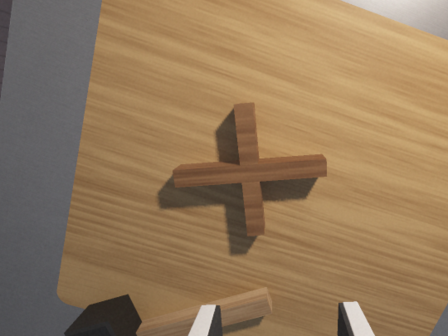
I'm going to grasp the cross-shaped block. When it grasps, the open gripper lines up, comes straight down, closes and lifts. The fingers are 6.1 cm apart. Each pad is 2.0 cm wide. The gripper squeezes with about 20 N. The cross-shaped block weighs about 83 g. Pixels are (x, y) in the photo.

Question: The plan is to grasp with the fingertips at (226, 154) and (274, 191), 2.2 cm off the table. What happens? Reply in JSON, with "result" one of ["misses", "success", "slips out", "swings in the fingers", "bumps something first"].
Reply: {"result": "success"}
